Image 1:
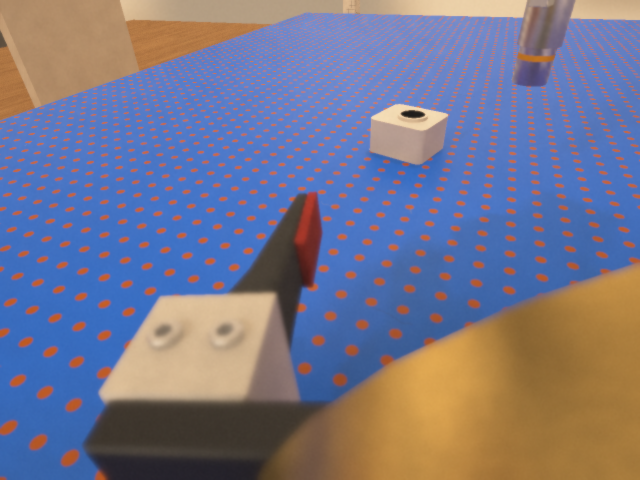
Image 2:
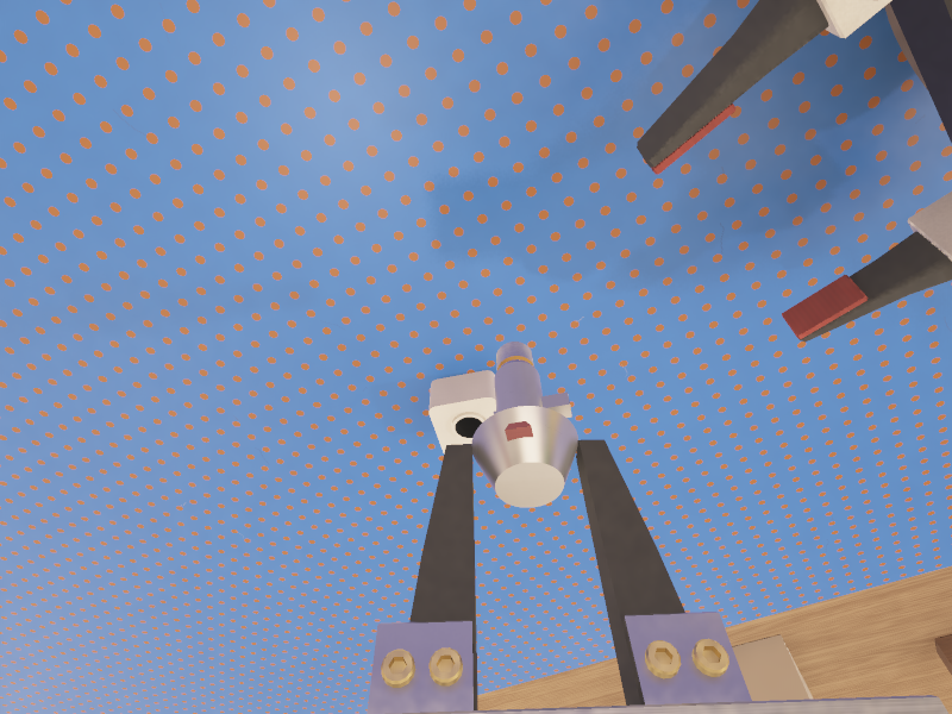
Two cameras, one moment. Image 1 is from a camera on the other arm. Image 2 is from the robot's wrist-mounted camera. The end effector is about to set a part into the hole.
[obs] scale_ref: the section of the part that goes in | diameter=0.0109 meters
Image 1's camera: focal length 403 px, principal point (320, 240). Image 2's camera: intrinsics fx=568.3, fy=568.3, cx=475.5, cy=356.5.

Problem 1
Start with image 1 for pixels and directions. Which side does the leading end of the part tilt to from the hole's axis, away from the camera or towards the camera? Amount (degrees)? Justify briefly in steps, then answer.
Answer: If it were straight, the part would be seen about 76° from end-on
It's seen about 76° from end-on
Its tail end leans 76 - 76 = 0°
Answer: 0°
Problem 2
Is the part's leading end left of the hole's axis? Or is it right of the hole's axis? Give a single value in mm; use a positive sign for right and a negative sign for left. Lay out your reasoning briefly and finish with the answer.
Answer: Leading end at (528, 82), hole at (412, 114)
Gap along the axis ≈ 28.4 mm
Pushed straight in, it lands at (507, 161)
Its miss has a component of 100.2 px right
Scale that way ≈ 2.44 px/mm
Offset = 100.2 / 2.44 = 41.1 mm
Answer: 41.1
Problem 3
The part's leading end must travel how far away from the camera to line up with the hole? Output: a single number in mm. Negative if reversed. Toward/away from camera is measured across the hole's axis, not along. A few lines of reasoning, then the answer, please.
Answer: Image 1: leading end at (528, 82), hole at (412, 114)
Image 2: leading end at (513, 355), hole at (469, 427)
Let g be the gap along the axis, d the offset away from image 1's camera, and s the offset to the right in image 1
s ≈ 41.2 mm
In image 1 it looks 11.7 mm out along the axis: 0.95 g + 0.32 d - 0.03 s = 11.7
In image 2 it looks 13.8 mm across the axis (right is positive): -0.84 d - 0.54 s = 13.8
Solving: g = 28.1 mm, d = -42.9 mm
Answer: 42.9
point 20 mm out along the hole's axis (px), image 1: (417, 70)
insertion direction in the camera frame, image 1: [0.03, 0.81, 0.59]
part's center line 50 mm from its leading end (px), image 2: (529, 485)
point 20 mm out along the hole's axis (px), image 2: (470, 465)
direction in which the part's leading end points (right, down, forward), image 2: [-0.02, -0.61, 0.80]
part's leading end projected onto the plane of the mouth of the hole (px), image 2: (507, 305)
